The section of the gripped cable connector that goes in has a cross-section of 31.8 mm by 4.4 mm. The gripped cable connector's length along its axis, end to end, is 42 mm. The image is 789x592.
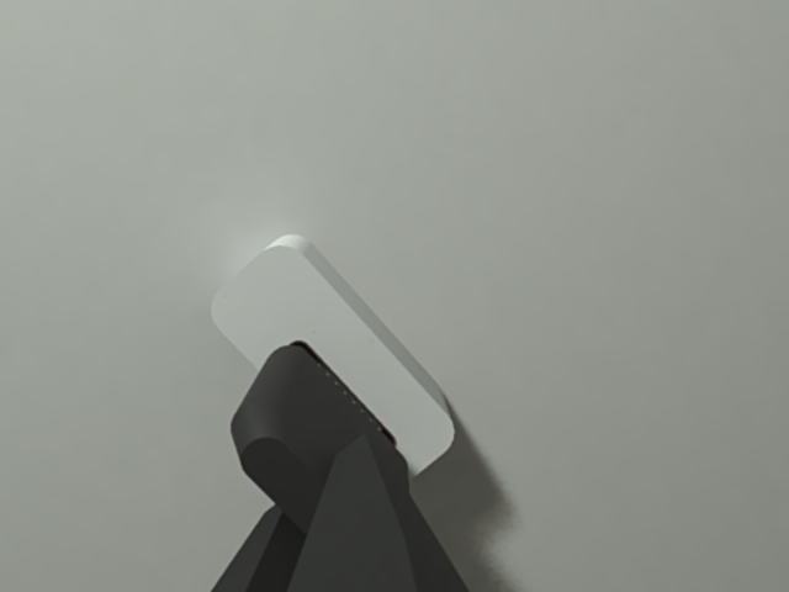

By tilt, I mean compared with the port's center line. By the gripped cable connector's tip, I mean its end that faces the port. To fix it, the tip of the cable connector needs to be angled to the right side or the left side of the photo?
It needs to be angled to the left side.

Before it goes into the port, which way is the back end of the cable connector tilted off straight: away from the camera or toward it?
The back end is tilted 2° away from the camera.
